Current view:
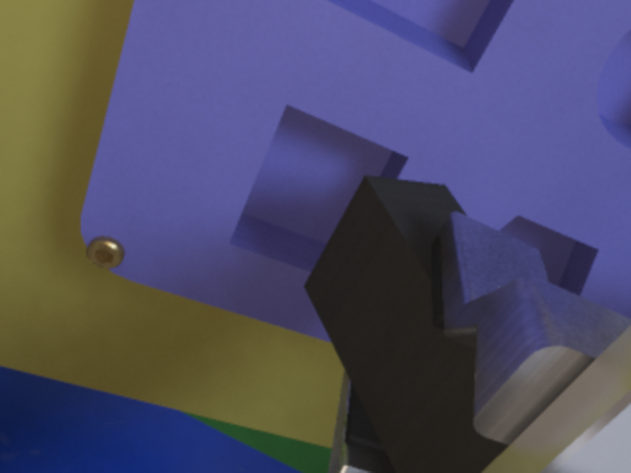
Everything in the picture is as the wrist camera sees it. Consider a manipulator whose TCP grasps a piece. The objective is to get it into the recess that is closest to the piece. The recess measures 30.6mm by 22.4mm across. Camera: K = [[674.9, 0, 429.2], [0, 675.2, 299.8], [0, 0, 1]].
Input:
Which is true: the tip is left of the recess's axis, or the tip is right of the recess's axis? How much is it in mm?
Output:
10.0 mm right

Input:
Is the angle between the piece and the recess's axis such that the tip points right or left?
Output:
Left

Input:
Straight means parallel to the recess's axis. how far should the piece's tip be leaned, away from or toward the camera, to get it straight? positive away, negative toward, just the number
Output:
+14°
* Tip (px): (372, 234)
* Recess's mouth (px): (315, 202)
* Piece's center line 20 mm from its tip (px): (425, 324)
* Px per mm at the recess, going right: 5.6
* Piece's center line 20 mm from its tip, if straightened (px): (375, 311)
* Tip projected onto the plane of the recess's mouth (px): (371, 200)
